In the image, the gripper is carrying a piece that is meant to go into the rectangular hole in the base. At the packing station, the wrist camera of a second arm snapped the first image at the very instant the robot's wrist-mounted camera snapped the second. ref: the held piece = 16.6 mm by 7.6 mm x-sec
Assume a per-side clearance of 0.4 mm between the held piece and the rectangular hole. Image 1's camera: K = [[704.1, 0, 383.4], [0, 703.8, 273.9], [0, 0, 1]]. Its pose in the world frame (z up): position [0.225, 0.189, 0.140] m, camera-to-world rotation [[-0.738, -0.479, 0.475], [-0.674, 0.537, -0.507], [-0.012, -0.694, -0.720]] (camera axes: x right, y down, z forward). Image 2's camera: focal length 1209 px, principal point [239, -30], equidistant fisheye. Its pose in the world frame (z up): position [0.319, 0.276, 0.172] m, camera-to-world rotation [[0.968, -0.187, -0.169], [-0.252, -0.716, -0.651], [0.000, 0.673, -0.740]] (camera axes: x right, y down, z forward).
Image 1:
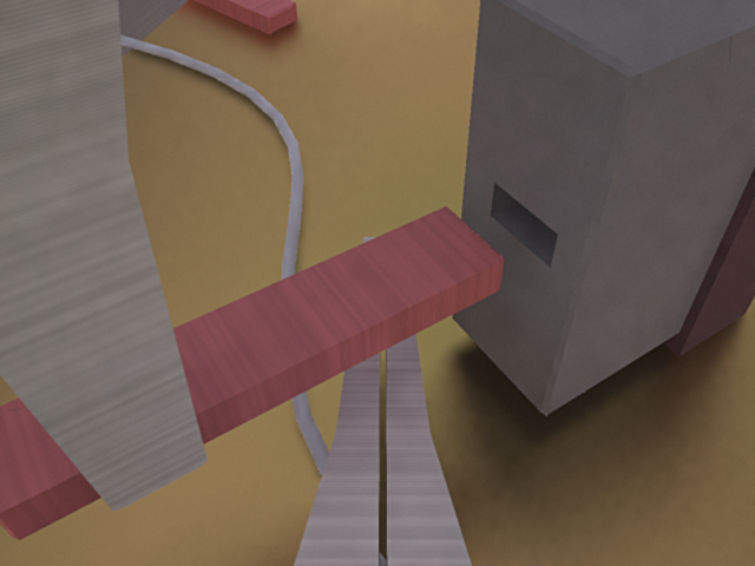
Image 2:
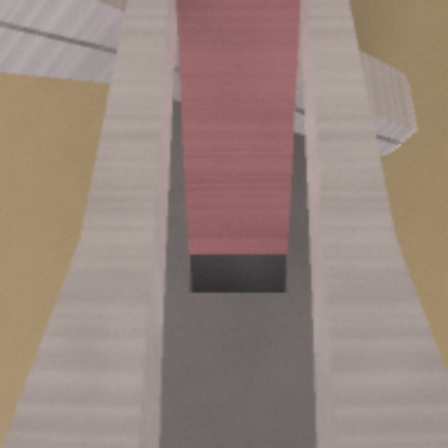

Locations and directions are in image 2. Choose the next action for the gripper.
It's lined up and straight, so push it straight in.
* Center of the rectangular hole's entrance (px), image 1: [522, 224]
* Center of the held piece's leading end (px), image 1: [475, 246]
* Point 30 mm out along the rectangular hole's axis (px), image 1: [386, 289]
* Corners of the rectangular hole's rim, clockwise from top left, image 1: [494, 182], [558, 234], [550, 268], [490, 215]
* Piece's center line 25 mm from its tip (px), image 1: [356, 303]
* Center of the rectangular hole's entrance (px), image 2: [238, 272]
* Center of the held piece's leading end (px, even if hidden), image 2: [238, 238]
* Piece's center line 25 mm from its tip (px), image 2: [238, 146]
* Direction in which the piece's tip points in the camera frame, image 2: [0.00, 0.74, 0.67]
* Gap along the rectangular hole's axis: 11.0 mm
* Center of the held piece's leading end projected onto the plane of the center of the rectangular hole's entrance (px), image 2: [238, 274]
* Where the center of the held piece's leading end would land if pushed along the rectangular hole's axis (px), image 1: [522, 223]
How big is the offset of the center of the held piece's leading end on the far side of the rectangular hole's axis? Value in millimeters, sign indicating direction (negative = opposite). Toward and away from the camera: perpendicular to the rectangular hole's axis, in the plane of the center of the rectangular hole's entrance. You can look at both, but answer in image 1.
-0.2
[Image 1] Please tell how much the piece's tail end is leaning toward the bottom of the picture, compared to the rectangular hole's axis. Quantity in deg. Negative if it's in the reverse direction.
0.0
